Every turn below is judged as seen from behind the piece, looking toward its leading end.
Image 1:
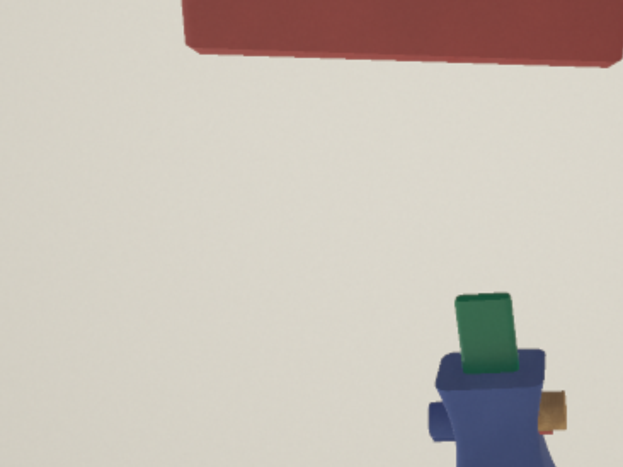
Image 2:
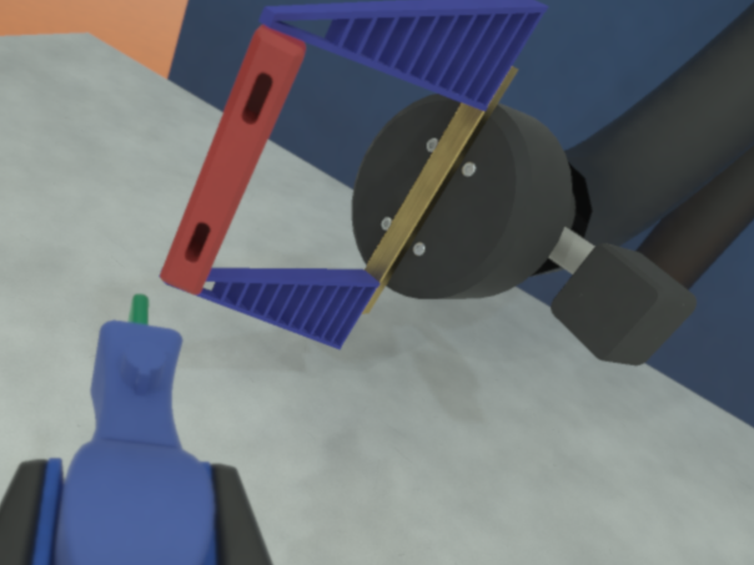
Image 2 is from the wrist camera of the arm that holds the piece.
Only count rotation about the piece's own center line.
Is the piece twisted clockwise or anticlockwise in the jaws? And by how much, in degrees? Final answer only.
Clockwise, 8.0°
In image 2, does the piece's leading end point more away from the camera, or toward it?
Away
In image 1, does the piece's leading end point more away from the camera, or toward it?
Toward
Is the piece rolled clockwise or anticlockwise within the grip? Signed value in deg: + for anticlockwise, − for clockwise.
-8.0
